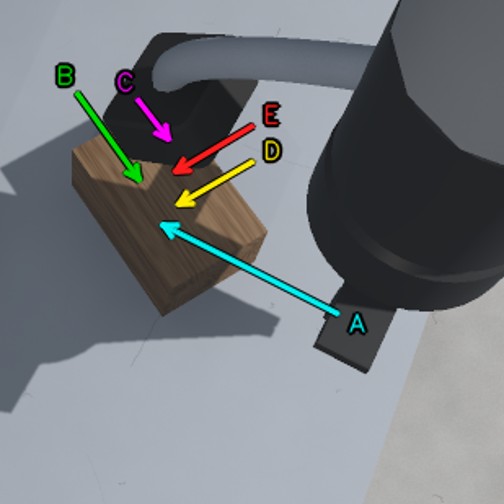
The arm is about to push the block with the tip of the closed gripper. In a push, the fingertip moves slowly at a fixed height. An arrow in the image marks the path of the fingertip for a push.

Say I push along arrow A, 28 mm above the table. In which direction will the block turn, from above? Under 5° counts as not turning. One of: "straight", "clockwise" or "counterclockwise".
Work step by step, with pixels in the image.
The push goes from (337, 313) to (163, 224).
In the image, it goes mostly left.
The center of mass is at (164, 206). Projected to the push's height, it's at (166, 197).
The push's line passes below the center of mass.
Pushing left, below the center of mass, turns it clockwise.
Answer: clockwise
